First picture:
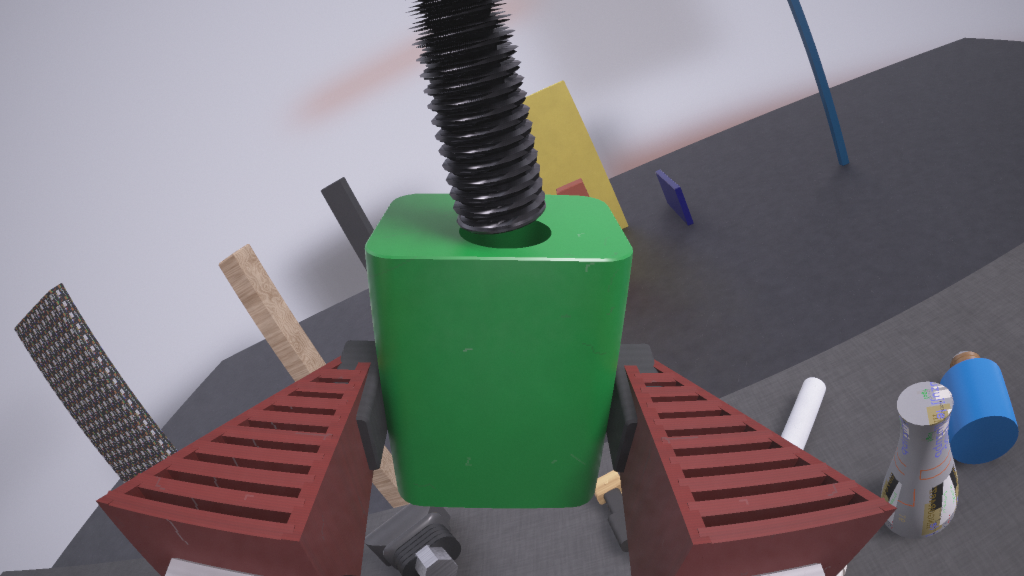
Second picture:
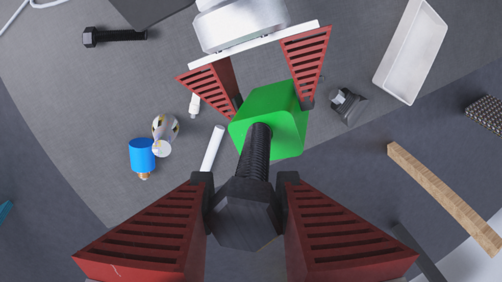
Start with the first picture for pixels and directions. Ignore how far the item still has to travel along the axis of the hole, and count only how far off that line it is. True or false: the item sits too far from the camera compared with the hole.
False

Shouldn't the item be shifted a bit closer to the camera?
No

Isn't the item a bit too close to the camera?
Yes

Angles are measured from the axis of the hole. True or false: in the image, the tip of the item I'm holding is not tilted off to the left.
True

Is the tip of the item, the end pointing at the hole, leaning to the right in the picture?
Yes

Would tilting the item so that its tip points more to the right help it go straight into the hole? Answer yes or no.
no

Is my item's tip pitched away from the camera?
Yes.

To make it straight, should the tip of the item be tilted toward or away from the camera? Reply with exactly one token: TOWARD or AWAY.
TOWARD

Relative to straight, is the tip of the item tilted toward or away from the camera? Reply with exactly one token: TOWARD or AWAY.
AWAY
